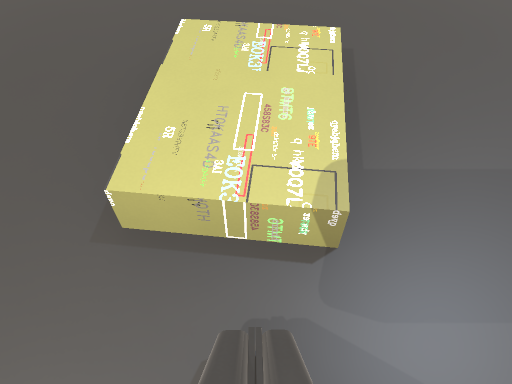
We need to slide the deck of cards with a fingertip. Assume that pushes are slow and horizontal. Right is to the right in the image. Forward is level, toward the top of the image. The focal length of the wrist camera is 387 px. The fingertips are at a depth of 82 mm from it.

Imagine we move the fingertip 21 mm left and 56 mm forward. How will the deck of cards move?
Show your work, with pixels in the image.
The push goes from (255, 350) to (186, 157).
In the image, it goes mostly up.
The center of mass is at (246, 113). Projected to the push's height, it's at (246, 121).
The push's line passes left of the center of mass.
Pushing up, left of the center of mass, turns it clockwise.
Answer: It slides, and turns clockwise by about 15° (seen from above).

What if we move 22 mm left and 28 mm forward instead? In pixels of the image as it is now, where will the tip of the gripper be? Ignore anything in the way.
(167, 237)
